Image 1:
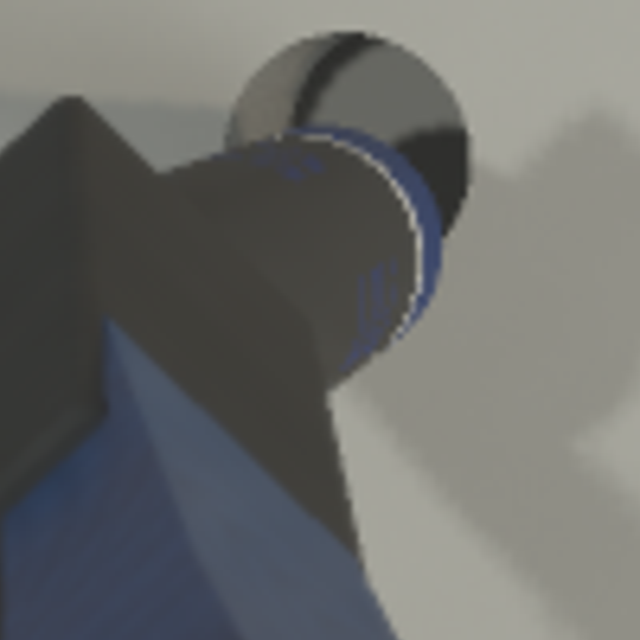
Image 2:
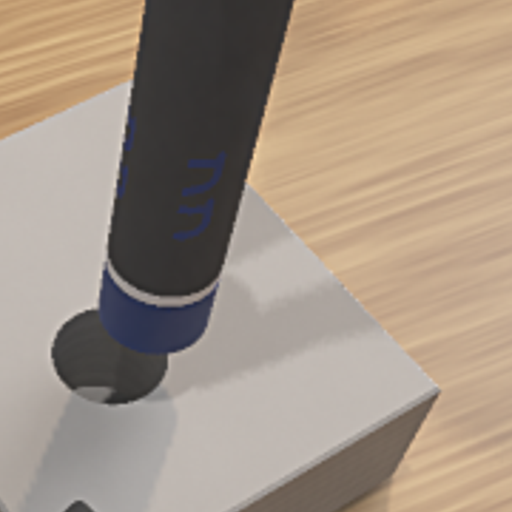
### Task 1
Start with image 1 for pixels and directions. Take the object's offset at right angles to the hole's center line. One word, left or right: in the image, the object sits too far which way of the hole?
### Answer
right
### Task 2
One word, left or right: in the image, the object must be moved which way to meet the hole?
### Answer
left
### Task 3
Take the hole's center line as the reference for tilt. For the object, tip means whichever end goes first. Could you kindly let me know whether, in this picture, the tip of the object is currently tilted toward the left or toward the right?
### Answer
The tip is tilted toward the left.
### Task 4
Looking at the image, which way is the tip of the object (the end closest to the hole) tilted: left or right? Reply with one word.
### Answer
left
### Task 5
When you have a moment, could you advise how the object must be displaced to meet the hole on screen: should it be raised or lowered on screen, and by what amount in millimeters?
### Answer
Raised, 5.2 mm
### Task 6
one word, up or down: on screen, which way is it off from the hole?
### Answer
down
